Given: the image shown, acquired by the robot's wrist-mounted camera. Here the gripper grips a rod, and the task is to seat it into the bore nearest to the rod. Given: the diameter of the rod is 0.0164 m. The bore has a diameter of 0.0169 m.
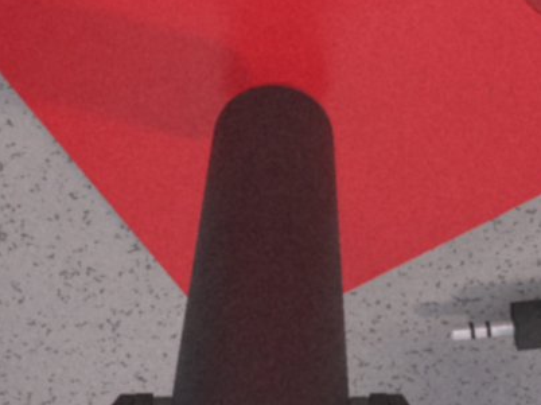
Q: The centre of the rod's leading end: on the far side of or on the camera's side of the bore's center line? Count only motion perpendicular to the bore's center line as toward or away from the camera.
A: camera's side
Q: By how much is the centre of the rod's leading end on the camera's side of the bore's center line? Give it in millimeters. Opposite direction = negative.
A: 4.1
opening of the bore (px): (274, 133)
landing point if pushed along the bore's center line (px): (274, 108)
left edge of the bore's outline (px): (216, 131)
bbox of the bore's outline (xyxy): [216, 81, 332, 183]
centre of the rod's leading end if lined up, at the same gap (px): (272, 164)
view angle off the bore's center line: 29.4°
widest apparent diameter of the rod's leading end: 120 px
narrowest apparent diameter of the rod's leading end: 104 px
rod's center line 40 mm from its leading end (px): (263, 336)
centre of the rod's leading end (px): (273, 138)
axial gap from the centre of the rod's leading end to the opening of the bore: 8.7 mm
